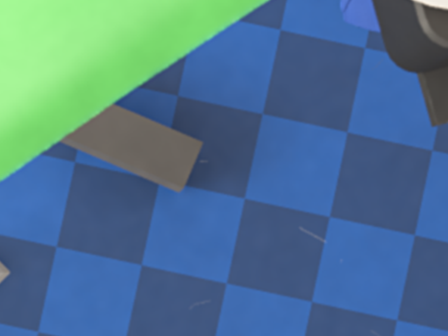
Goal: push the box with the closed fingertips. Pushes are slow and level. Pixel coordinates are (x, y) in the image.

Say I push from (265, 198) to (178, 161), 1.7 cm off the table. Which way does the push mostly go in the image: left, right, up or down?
left

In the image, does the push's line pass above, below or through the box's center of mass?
Through it

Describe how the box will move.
It slides along with almost no turn.
